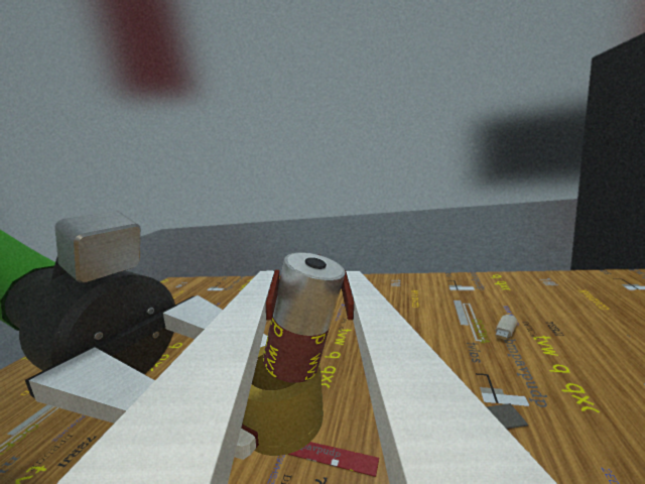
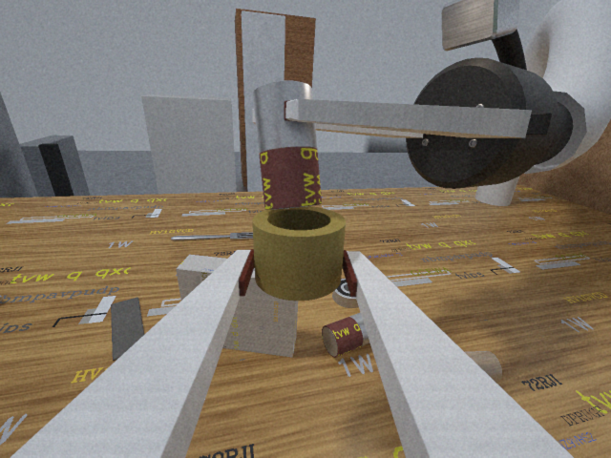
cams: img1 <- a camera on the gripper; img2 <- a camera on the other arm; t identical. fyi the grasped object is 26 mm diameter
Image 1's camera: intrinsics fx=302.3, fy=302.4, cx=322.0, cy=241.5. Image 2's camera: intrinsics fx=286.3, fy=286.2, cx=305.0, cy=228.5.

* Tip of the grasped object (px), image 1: (290, 361)
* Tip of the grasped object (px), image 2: (293, 207)
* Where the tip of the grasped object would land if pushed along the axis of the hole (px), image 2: (293, 214)
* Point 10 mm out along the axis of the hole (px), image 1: (275, 349)
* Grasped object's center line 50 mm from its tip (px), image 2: (282, 92)
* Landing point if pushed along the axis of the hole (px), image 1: (291, 368)
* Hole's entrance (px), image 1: (277, 368)
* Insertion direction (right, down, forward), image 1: [0.05, 0.96, 0.28]
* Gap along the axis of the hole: 3.5 mm
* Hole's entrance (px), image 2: (299, 218)
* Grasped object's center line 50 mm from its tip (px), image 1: (315, 264)
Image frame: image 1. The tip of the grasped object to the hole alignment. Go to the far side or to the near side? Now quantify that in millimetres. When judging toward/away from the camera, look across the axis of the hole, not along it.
Far side, 1.7 mm
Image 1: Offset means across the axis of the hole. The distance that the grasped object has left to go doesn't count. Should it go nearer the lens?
No
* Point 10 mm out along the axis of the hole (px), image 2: (299, 196)
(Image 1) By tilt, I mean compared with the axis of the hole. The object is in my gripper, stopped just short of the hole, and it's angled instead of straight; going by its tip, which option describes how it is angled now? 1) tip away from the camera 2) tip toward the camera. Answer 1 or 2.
1
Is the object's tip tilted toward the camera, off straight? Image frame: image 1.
No.
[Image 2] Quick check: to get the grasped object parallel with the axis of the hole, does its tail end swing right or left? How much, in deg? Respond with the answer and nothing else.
Right, 6°
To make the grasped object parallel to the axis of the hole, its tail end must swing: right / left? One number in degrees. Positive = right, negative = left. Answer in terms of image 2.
6
